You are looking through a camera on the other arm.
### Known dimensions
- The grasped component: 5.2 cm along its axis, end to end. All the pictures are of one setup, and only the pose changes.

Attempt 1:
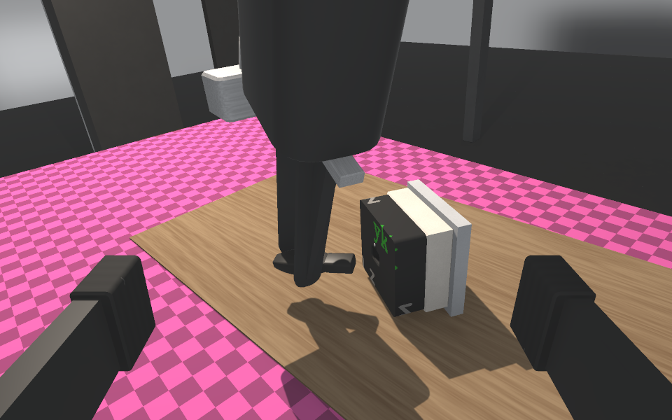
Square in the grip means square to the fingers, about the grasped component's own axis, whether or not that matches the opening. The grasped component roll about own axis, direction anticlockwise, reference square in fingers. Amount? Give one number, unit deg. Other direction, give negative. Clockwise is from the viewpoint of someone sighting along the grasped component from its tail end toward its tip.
+22
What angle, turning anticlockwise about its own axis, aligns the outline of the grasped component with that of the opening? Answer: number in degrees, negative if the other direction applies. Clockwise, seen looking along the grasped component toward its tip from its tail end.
+5
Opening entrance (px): (375, 255)
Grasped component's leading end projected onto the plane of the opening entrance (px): (376, 258)

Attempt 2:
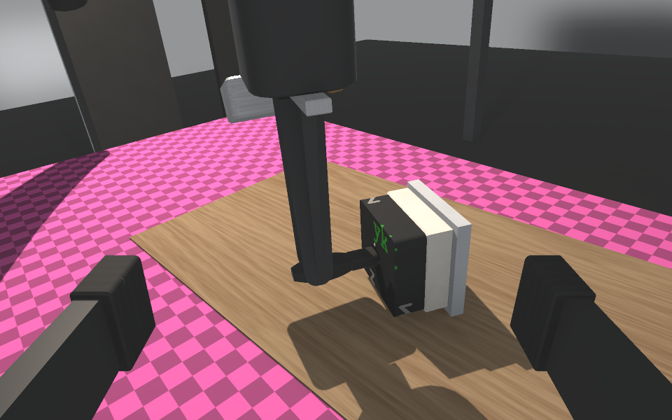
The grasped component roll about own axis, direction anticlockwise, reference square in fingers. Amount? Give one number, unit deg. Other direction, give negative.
0
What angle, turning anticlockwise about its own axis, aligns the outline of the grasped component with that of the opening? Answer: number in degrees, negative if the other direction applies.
0
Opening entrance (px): (375, 255)
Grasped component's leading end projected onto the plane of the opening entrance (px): (375, 255)
